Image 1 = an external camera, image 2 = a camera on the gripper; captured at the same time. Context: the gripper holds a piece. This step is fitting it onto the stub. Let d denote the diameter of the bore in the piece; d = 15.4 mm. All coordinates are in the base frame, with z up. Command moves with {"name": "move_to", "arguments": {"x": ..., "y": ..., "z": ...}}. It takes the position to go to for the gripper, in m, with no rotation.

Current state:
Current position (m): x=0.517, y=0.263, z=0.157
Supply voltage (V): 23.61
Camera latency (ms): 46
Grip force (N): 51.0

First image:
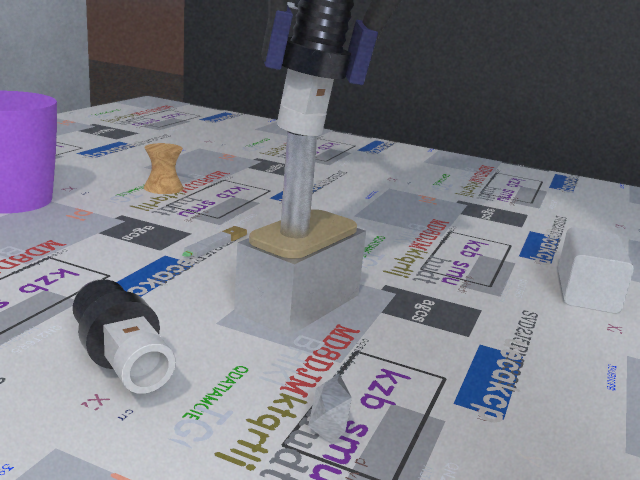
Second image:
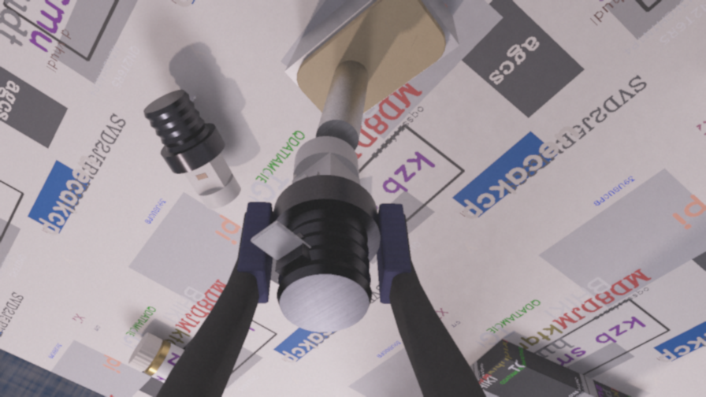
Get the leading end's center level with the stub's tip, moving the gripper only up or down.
{"name": "move_to", "arguments": {"x": 0.517, "y": 0.263, "z": 0.154}}

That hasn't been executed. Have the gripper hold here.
{"name": "move_to", "arguments": {"x": 0.517, "y": 0.263, "z": 0.157}}
